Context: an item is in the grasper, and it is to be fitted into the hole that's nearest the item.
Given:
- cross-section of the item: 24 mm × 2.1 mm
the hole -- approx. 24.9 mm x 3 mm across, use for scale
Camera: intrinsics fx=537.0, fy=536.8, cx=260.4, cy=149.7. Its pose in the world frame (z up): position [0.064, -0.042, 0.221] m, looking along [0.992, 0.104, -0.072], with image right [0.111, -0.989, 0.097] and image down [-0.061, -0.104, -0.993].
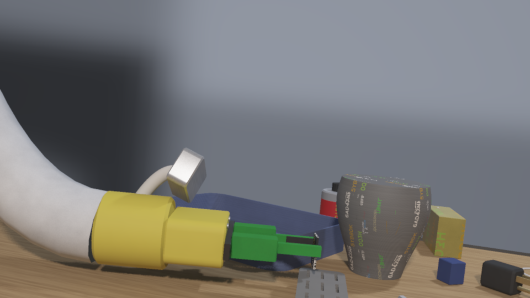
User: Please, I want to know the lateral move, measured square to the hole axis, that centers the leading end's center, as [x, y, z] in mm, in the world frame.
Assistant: [-0.7, 3.8, 0.0]
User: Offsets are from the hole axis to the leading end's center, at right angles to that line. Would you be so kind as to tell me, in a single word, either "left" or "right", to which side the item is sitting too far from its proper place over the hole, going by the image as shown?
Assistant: right
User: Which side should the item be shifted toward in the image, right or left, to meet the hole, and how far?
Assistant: Left, 3.8 mm
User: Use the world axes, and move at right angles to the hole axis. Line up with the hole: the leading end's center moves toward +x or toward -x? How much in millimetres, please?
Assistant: Hard to tell from this view: probably between 12.0 mm -x and 3.0 mm +x. I'd look again from closer, or from another side.
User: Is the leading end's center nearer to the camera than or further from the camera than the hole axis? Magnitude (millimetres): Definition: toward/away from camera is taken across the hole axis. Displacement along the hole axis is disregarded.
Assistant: Hard to tell from this view: somewhere between 10.0 mm nearer and 5.0 mm further. I'd look again from closer, or from another side.
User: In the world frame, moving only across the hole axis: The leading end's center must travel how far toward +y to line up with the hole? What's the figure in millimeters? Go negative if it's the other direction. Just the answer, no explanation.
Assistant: 3.8
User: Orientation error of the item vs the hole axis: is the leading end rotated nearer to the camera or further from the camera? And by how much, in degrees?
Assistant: nearer, 3°
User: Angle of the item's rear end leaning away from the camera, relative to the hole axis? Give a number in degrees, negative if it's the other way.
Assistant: 3
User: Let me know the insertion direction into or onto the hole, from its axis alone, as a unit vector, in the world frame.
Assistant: [0.00, 0.00, -1.00]
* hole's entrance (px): (308, 273)
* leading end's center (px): (312, 266)
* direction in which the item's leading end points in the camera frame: [-0.11, 0.99, 0.03]
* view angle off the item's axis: 77°
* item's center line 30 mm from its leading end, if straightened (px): (316, 237)
